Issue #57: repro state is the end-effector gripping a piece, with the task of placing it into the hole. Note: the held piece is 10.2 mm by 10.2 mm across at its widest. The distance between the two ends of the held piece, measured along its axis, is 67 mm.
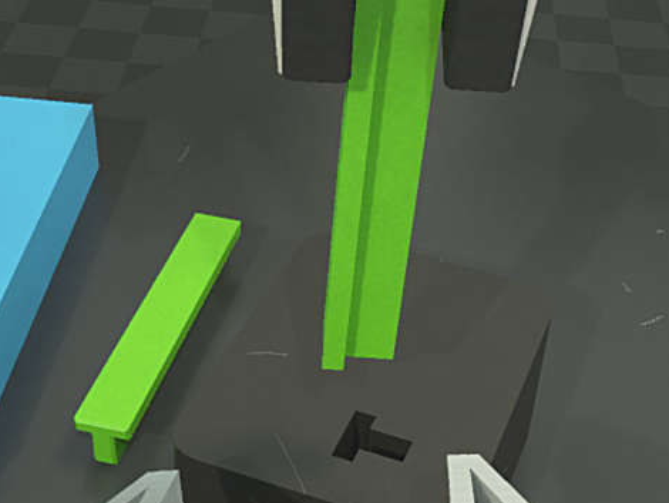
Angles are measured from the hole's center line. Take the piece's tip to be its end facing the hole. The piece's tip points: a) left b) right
a

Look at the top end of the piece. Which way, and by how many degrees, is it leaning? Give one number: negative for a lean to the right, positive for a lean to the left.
-2°

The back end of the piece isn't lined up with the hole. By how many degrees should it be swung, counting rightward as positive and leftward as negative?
-2°

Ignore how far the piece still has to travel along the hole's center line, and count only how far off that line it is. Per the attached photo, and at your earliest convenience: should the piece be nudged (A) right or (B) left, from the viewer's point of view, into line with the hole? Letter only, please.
A

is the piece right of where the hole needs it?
no

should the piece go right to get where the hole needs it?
yes

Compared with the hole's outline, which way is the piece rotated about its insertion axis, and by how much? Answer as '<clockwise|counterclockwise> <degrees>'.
counterclockwise 21
